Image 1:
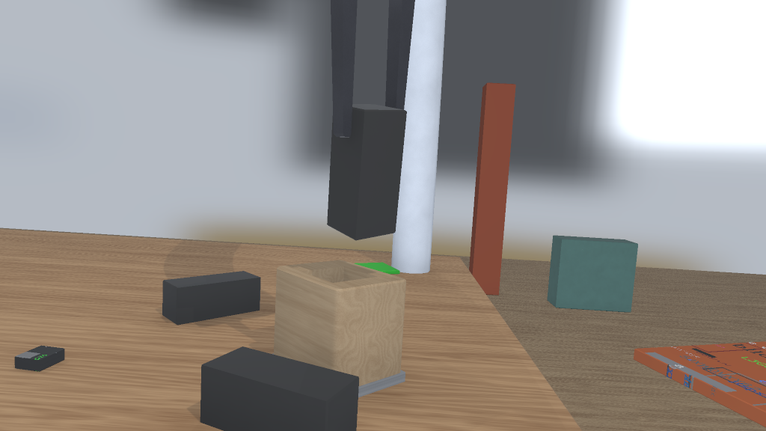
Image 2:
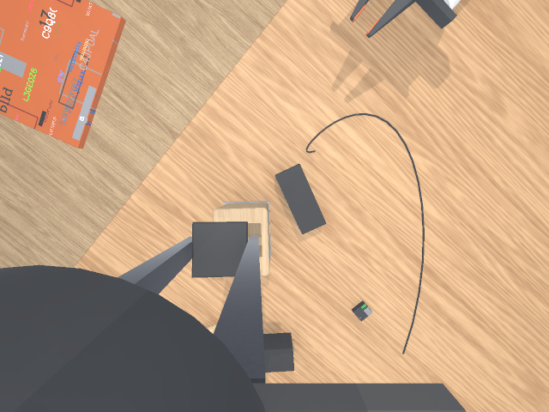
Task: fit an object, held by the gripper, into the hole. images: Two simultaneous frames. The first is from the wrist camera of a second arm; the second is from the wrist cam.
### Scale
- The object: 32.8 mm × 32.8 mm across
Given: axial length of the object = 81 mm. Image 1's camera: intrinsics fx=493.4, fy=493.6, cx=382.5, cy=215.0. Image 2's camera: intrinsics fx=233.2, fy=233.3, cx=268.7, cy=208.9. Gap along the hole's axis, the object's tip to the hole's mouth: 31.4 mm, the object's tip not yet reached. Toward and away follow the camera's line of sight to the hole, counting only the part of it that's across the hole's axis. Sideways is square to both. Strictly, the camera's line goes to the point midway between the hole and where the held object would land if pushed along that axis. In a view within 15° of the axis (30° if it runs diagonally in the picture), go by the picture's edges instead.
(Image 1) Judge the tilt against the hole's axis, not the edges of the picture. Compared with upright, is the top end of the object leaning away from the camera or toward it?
toward

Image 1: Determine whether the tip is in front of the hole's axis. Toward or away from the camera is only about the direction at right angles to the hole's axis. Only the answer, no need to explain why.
Yes

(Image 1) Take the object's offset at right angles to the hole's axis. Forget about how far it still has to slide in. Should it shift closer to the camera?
No

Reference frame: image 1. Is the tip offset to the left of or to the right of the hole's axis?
Right

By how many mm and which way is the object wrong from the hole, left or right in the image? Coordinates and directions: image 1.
13.3 mm right
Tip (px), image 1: (360, 229)
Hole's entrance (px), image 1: (338, 273)
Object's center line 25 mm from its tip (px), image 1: (363, 193)
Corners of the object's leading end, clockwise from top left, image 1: (328, 225), (365, 219), (393, 233), (355, 240)
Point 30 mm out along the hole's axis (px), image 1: (341, 230)
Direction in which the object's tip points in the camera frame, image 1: [-0.08, 0.95, 0.30]
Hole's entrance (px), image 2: (244, 240)
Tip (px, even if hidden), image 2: (230, 239)
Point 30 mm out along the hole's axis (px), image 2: (240, 248)
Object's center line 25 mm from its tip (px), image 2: (227, 241)
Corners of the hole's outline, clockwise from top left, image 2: (226, 224), (260, 222), (262, 256), (228, 257)
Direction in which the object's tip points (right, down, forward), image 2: [-0.09, 0.05, 0.99]
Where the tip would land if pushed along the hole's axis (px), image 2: (235, 231)
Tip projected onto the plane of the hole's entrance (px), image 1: (358, 275)
